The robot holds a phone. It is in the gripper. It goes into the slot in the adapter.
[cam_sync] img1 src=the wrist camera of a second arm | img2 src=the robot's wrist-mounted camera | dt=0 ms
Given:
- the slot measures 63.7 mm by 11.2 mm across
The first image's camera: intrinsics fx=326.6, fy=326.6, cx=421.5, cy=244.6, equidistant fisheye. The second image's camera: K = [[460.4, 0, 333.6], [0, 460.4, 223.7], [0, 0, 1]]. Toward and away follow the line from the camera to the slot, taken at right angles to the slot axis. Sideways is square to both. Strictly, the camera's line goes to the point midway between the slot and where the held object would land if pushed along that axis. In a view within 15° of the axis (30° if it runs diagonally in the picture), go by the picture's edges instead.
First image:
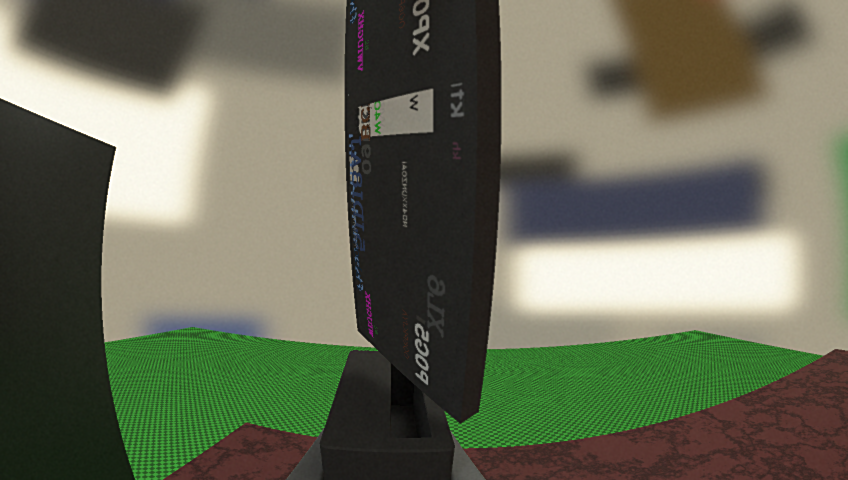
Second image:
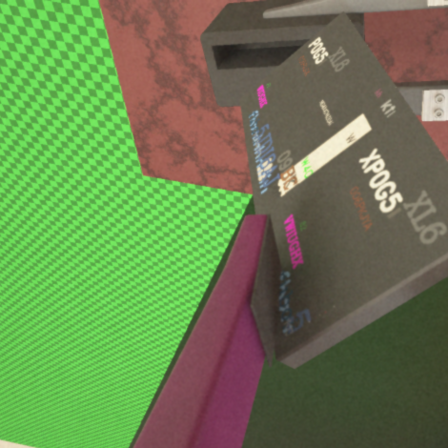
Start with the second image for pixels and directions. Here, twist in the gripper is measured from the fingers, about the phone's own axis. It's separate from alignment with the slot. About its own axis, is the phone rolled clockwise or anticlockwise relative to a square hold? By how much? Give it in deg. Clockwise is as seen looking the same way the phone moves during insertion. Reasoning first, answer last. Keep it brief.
Across its tip, its midline runs from (246, 102) to (346, 18)
Square in the fingers, that would run from (229, 73) to (357, 51)
So it's rolled about 31° anticlockwise
Answer: 31° anticlockwise
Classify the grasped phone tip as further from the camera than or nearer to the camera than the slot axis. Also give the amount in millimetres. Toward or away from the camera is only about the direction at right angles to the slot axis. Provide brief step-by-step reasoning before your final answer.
The second image: tip at (294, 62), slot at (281, 53)
The first image: tip at (407, 368), slot at (406, 386)
Let g be the gap along the axis, d the offset away from the second image's camera, and s the offset to the right in the second image
s ≈ 6.6 mm
In the second image it looks 0.9 mm out along the axis: 0.36 g + 0.93 d - 0.04 s = 0.9
In the first image it looks 6.4 mm out along the axis: 0.89 g + 0.18 d - 0.42 s = 6.4
Solving: g = 10.9 mm, d = -3.0 mm
Answer: 3.0 mm nearer
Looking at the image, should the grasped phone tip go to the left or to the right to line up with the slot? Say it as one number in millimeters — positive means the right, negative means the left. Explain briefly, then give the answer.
Tip at (294, 62), slot at (281, 53)
Gap along the axis ≈ 10.9 mm
Pushed straight in, it lands at (297, 53)
Its miss has a component of 14.6 px to the right
Scale that way ≈ 2.22 px/mm
Offset = 14.6 / 2.22 = 6.6 mm
Answer: -6.6
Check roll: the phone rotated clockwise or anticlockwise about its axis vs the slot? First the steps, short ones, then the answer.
Across its tip, its midline runs from (246, 102) to (346, 18)
Matched to the slot, that would run from (228, 72) to (357, 51)
So it's rolled about 32° anticlockwise
Answer: Anticlockwise
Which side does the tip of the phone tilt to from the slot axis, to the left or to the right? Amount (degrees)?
15° left
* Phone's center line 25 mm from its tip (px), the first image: (405, 302)
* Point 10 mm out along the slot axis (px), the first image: (407, 362)
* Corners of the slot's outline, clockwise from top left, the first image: (390, 354), (415, 355), (431, 436), (391, 436)
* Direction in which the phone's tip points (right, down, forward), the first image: [0.00, 0.95, 0.30]
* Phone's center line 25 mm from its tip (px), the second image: (303, 87)
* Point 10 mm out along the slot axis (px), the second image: (278, 61)
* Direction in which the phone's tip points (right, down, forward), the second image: [-0.21, -0.66, 0.72]
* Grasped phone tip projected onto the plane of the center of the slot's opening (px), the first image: (406, 396)
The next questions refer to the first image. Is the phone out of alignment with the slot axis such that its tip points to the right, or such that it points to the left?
Right
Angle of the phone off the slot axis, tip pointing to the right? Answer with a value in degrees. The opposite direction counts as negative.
3
